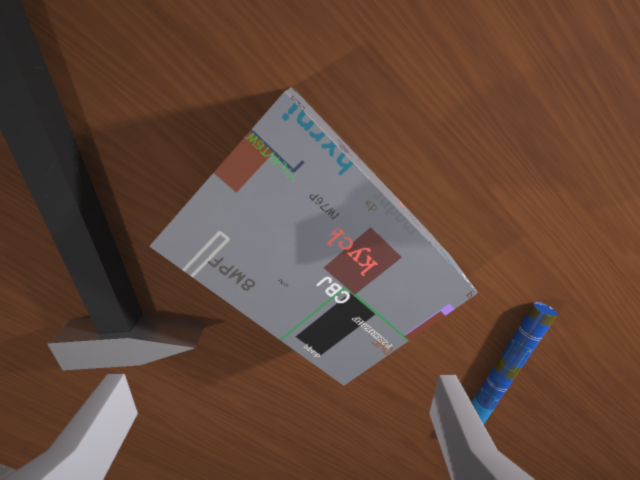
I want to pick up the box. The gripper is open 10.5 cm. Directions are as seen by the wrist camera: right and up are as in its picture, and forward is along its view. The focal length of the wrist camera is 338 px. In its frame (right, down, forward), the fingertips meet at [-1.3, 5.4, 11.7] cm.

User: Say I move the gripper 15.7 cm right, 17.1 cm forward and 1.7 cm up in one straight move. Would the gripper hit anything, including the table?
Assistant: Yes

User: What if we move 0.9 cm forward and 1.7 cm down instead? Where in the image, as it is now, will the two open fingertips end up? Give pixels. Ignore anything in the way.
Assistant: [145, 428] and [425, 428]

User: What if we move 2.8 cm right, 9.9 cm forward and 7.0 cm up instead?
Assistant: [261, 214] and [425, 216]
